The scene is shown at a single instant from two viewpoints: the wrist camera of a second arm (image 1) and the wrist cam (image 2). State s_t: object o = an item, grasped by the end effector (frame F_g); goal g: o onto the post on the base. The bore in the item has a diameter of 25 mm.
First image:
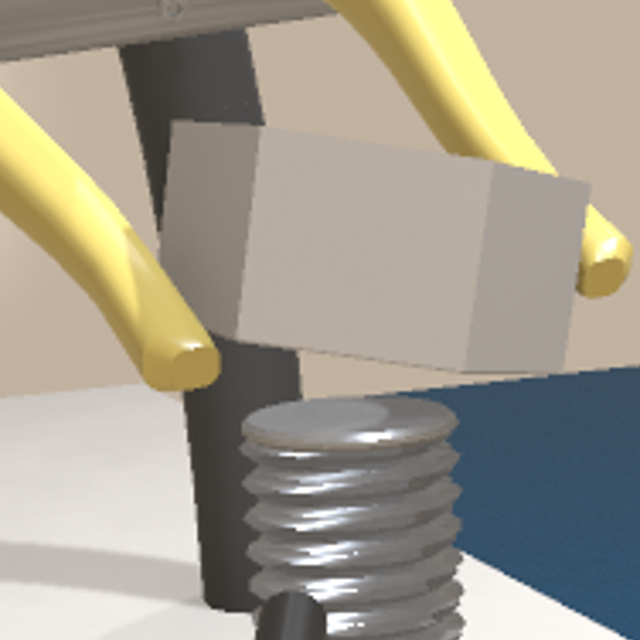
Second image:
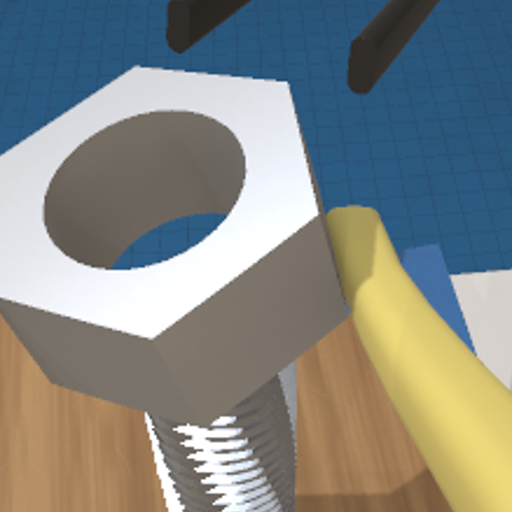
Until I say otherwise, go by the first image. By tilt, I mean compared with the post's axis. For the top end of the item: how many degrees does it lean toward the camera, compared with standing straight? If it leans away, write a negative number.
-5°

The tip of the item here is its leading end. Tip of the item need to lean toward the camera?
No

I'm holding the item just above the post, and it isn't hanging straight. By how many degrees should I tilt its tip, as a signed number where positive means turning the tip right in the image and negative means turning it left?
10°

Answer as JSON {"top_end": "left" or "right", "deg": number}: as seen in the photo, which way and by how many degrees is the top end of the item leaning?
{"top_end": "right", "deg": 10}

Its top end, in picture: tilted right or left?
right

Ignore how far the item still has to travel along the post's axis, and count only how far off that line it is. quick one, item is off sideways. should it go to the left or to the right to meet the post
to the left

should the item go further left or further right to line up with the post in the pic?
further left

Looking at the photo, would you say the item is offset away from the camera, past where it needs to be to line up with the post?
Yes

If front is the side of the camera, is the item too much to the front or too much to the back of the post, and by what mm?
Too much to the back, 2 mm.

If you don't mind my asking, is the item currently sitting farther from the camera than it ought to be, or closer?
farther
